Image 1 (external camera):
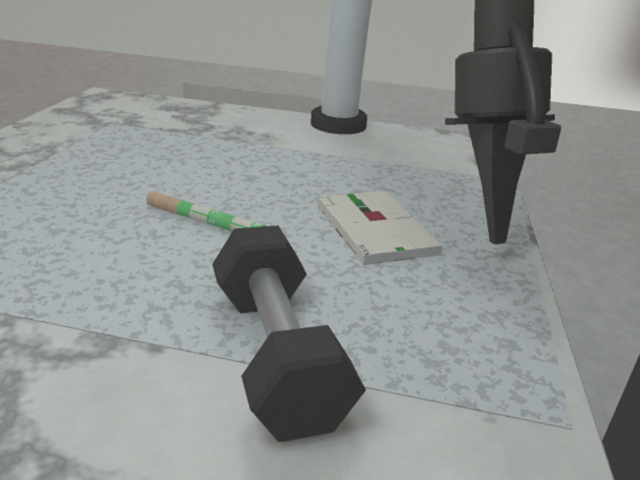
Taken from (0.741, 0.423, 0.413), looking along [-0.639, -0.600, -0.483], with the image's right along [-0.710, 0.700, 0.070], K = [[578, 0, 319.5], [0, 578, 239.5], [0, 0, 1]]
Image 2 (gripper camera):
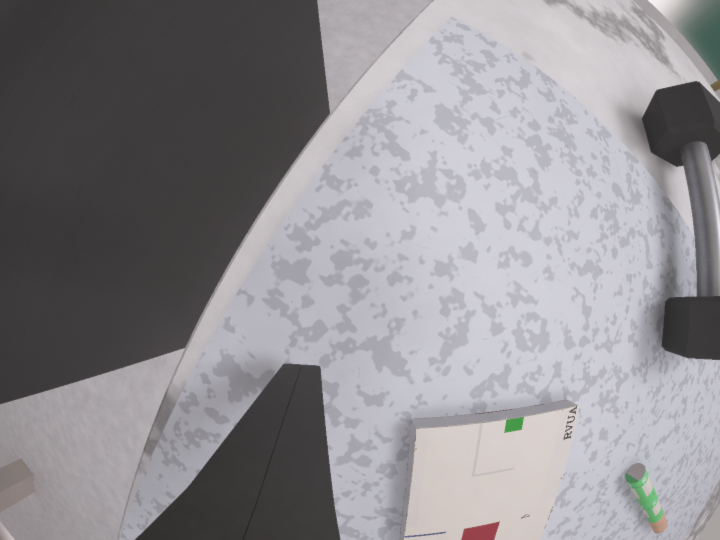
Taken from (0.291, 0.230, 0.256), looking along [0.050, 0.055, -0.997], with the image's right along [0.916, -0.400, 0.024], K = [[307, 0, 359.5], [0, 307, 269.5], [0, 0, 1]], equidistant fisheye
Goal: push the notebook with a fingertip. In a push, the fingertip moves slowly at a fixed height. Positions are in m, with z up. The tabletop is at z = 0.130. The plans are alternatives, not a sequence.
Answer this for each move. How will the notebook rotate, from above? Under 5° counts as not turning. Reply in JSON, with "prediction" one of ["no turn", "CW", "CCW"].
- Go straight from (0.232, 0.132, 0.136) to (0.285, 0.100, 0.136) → {"prediction": "no turn"}
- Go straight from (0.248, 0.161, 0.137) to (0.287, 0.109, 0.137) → {"prediction": "no turn"}
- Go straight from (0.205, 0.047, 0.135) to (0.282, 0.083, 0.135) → {"prediction": "CCW"}
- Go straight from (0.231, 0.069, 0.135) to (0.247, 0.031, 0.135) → {"prediction": "CCW"}
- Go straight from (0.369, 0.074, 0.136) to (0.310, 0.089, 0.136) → {"prediction": "no turn"}
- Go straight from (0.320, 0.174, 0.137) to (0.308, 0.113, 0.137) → {"prediction": "no turn"}
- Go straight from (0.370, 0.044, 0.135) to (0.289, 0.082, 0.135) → {"prediction": "CW"}
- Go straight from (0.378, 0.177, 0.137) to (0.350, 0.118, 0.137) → {"prediction": "CW"}
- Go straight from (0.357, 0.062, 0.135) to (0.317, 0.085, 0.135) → {"prediction": "no turn"}
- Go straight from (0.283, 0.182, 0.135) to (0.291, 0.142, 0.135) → {"prediction": "CW"}
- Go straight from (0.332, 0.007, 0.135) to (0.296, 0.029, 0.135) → {"prediction": "CW"}
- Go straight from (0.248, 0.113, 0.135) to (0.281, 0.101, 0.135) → {"prediction": "no turn"}
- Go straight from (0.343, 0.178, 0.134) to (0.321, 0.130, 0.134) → {"prediction": "no turn"}
